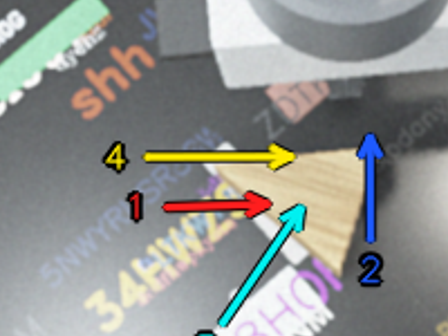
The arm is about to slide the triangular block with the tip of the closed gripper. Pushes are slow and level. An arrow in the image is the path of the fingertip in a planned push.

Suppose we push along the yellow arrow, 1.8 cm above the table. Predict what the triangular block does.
It slides along with almost no turn.
